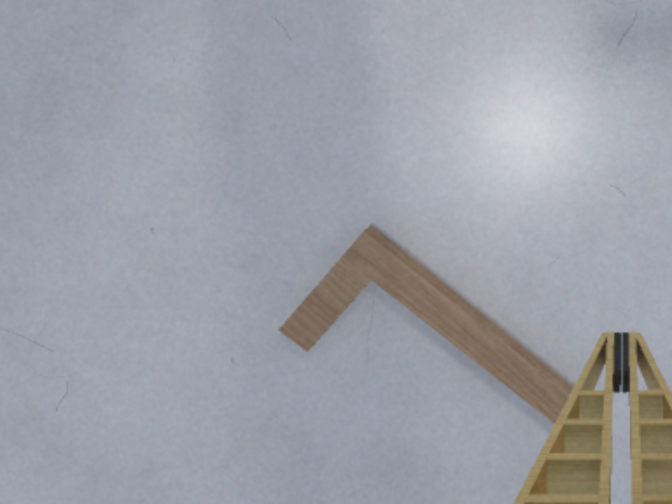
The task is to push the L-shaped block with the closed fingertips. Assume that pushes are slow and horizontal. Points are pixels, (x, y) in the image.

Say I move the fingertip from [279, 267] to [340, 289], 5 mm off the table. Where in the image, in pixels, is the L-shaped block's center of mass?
[429, 320]

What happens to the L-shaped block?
It slides along with almost no turn.
